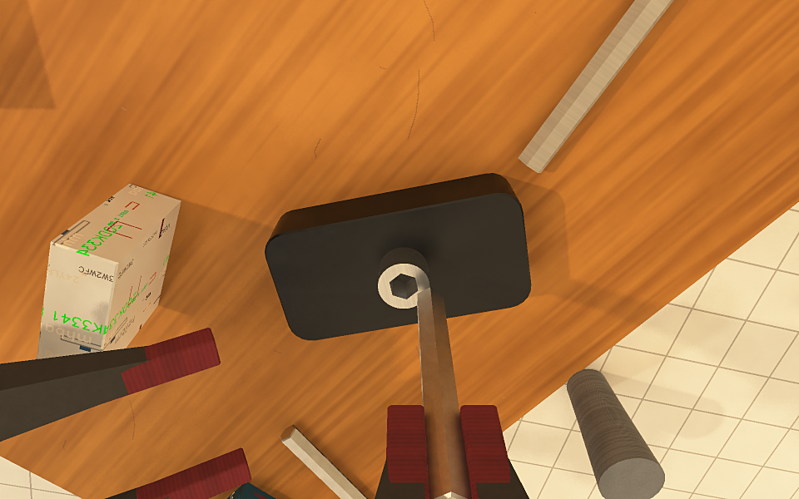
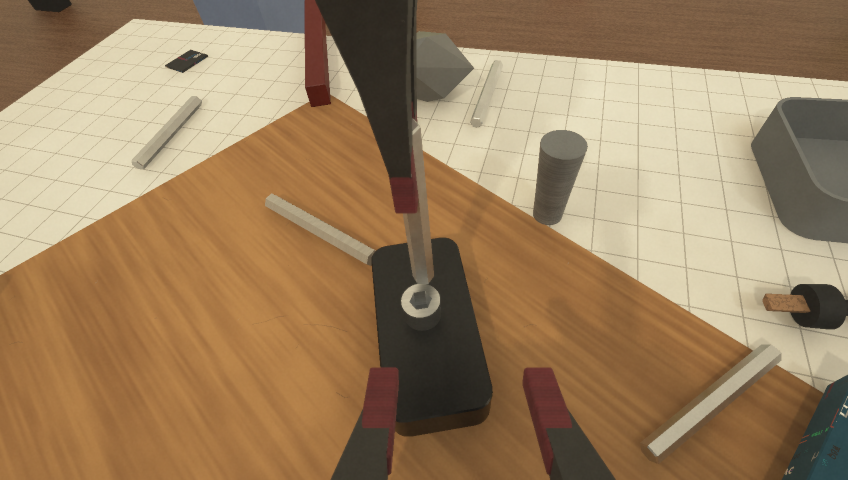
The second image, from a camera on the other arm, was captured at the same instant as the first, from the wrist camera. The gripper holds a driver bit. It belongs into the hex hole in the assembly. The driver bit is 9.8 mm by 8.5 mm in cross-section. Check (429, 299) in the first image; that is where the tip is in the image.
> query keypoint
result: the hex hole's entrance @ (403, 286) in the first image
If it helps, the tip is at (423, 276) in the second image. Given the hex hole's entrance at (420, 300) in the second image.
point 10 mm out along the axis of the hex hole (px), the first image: (404, 301)
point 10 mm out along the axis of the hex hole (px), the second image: (418, 288)
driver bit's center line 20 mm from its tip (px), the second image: (420, 250)
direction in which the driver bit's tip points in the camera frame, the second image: [0.06, 0.61, 0.79]
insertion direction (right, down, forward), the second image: [0.06, 0.61, 0.79]
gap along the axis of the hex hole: 6.2 mm
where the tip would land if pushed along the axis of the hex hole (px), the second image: (424, 284)
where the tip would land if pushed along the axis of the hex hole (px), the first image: (428, 289)
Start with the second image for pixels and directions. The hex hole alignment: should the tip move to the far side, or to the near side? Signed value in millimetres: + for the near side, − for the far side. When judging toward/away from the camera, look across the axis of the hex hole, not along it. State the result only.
8.3
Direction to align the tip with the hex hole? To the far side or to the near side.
near side
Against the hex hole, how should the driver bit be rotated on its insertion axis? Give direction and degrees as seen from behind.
Anticlockwise 11.3°
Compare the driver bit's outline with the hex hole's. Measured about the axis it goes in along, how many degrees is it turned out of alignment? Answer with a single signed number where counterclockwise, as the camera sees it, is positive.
-11.3 degrees
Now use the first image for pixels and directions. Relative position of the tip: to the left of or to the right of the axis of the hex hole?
right
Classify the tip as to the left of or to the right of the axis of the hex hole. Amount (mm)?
8.5 mm right
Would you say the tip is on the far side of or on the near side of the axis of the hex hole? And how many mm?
1.8 mm to the far side
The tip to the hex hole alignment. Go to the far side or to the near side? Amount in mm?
1.8 mm to the near side
